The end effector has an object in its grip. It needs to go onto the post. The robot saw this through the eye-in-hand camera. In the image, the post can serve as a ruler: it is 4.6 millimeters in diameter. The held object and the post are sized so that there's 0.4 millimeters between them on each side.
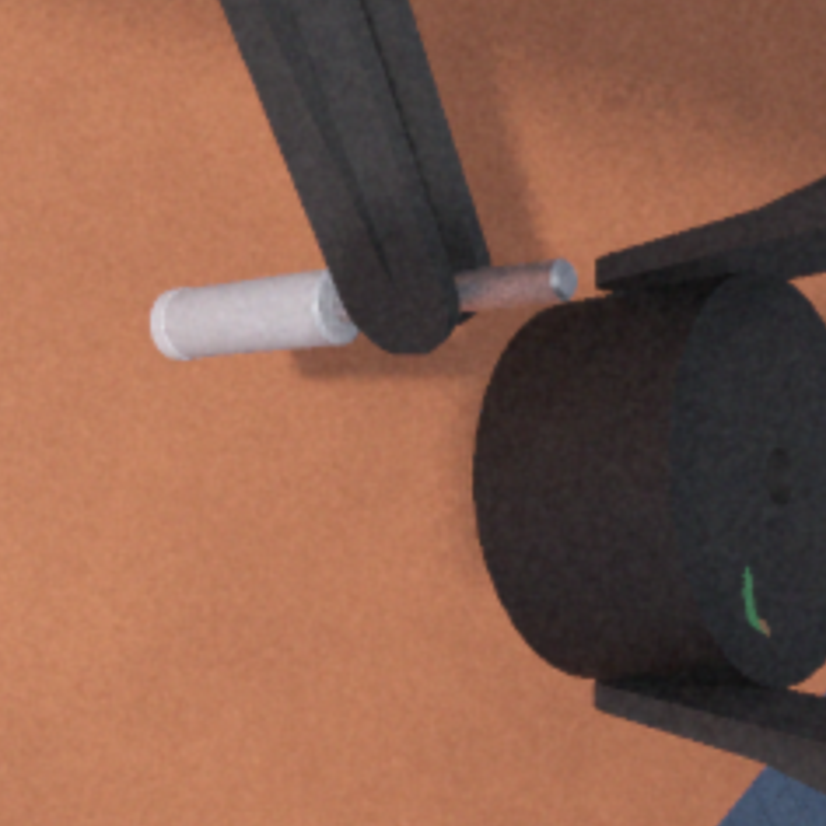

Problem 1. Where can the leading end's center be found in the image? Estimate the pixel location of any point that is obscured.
(585, 489)
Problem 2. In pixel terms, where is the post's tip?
(567, 279)
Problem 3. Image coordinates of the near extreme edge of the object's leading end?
(468, 507)
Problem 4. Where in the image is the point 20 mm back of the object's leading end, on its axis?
(769, 477)
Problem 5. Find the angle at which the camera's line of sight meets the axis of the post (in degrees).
55°
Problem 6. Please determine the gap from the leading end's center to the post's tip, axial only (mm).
4 mm
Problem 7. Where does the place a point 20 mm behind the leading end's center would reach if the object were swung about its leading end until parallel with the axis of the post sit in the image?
(770, 491)
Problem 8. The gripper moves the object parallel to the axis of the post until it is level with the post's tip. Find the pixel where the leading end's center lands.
(556, 489)
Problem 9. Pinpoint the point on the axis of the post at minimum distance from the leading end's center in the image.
(597, 275)
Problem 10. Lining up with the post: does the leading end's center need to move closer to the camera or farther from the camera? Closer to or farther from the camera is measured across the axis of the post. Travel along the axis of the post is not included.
Farther
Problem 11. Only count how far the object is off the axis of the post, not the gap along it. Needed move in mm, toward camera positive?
-4 mm
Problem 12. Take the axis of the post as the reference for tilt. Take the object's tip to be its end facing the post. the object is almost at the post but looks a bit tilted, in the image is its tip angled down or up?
its tip is angled down.
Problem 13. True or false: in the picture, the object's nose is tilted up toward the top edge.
False
